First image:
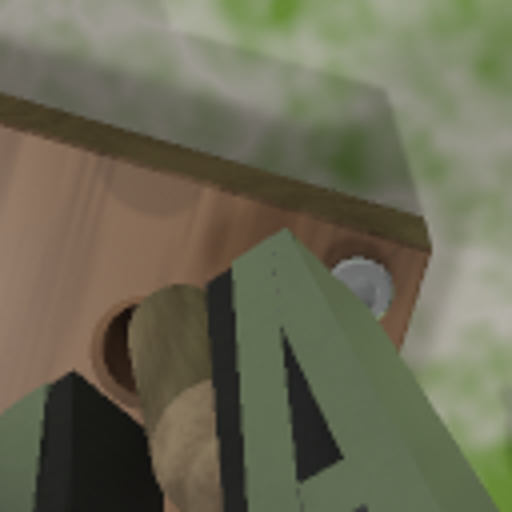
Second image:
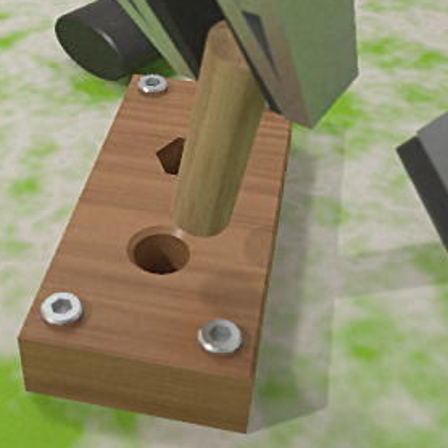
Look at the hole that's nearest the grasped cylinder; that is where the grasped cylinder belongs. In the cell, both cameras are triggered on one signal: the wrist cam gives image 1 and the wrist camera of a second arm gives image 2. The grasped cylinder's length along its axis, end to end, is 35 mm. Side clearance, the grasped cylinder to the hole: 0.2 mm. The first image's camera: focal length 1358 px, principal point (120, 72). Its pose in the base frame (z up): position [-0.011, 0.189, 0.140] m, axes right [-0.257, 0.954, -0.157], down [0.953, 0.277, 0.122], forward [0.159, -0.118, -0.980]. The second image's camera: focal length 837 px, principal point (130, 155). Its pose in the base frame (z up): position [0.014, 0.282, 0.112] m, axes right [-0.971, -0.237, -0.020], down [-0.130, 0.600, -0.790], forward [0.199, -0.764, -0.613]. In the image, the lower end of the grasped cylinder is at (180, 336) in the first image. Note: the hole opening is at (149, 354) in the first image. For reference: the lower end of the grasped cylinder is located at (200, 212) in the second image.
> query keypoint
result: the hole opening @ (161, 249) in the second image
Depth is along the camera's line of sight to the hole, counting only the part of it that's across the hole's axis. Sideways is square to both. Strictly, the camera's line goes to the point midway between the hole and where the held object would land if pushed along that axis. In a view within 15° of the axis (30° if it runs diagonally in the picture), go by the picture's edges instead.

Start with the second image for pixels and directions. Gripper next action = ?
Swing the grasped cylinder's back end 7 deg to the left and 11 deg further from the camera, pivoting on its tip. Shift the grasped cylinder 6.2 mm to the left and 3.9 mm further from the camera. Then guide it straight in.
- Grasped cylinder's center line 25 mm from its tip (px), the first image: (210, 411)
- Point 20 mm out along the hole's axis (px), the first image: (116, 432)
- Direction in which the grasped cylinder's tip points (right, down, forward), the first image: [-0.04, -0.01, 1.00]
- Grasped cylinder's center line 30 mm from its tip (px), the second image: (237, 70)
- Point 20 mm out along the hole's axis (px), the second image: (161, 154)
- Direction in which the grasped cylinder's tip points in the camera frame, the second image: [-0.09, 0.66, 0.75]
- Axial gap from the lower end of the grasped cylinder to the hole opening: 11.8 mm
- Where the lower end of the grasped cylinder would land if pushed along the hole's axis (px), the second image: (198, 267)
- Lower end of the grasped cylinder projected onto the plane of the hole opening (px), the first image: (194, 298)
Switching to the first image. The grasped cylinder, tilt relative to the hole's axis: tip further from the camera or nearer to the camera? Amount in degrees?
Further, 10 deg
